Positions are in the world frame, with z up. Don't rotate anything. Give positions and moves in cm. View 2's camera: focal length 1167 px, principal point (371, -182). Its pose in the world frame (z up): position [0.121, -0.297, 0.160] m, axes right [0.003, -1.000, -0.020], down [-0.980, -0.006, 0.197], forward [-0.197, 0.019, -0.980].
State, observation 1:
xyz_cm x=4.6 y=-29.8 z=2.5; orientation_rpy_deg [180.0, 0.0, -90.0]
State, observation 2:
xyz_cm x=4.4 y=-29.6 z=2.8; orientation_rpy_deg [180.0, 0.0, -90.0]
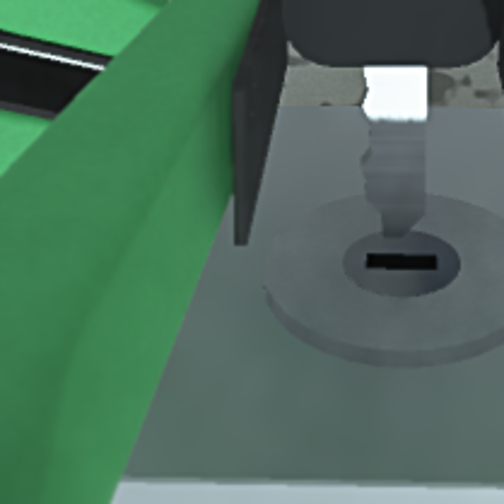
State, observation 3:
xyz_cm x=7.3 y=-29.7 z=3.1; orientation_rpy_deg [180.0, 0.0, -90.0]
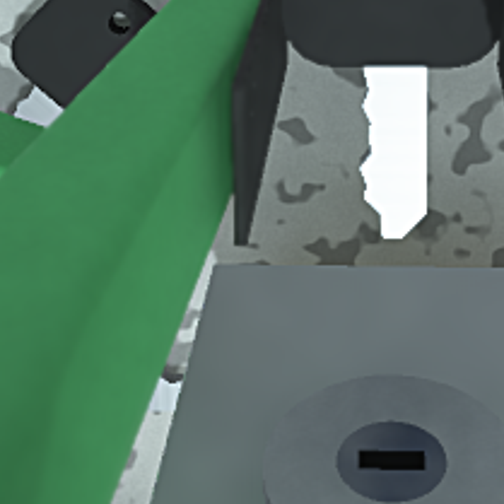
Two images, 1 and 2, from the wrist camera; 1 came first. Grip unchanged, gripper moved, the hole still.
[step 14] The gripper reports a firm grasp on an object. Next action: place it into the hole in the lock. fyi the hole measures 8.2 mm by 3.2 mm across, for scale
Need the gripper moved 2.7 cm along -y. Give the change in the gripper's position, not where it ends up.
x=0.0 y=-2.7 z=0.0
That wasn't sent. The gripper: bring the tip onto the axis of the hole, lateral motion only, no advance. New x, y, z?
x=7.3 y=-29.7 z=3.1
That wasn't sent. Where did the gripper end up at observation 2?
x=4.4 y=-29.6 z=2.8
